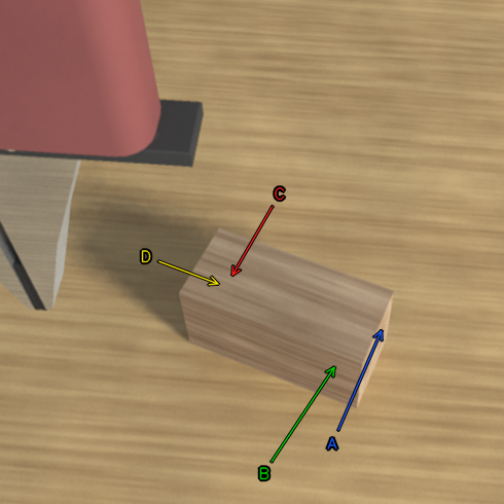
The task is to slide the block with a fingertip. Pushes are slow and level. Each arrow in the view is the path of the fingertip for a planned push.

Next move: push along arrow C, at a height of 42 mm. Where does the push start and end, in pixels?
From (272, 206) to (232, 275)

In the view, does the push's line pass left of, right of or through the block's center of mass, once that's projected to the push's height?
Left of it

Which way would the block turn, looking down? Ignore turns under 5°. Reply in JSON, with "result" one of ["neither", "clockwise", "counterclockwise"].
{"result": "counterclockwise"}
